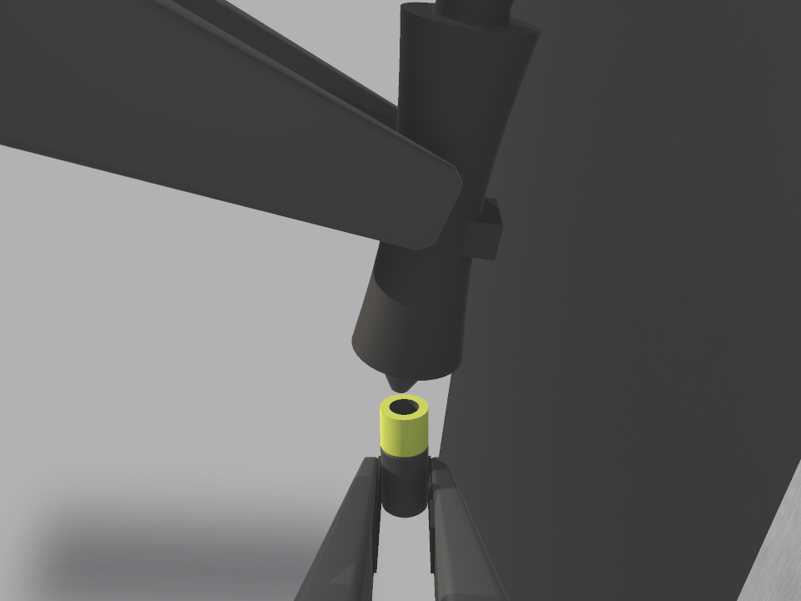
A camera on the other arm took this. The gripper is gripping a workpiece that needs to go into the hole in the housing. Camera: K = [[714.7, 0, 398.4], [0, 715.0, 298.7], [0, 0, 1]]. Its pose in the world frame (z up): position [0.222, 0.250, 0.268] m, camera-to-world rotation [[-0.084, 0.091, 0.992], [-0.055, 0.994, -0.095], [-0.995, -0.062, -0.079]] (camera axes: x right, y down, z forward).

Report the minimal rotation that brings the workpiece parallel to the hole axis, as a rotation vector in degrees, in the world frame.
[-8, 5, 7]
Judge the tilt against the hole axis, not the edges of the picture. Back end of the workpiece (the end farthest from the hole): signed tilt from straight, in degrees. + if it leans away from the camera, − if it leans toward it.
-7°
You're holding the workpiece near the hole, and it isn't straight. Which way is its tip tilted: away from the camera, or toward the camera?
away
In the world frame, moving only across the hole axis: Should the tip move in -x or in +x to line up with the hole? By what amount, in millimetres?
24.3 mm +x
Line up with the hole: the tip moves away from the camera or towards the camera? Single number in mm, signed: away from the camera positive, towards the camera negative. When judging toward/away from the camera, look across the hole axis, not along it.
27.8
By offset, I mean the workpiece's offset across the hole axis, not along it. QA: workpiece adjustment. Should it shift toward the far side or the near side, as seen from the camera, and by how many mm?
Far side, 27.8 mm
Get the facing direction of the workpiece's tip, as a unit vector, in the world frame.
[0.58, 0.81, 0.06]
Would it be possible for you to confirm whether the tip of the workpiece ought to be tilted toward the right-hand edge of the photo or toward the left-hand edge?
It ought to be tilted toward the right-hand edge.
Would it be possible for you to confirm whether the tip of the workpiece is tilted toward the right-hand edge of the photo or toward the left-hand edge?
It is tilted toward the left-hand edge.
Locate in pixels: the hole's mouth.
[404, 406]
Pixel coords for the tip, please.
[399, 387]
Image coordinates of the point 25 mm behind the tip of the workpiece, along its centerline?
[428, 239]
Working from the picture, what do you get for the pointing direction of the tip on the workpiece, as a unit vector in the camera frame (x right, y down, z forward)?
[-0.15, 0.86, 0.49]
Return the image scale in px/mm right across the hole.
5.0
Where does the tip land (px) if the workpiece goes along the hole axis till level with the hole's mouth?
[400, 496]
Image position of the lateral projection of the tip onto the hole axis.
[403, 312]
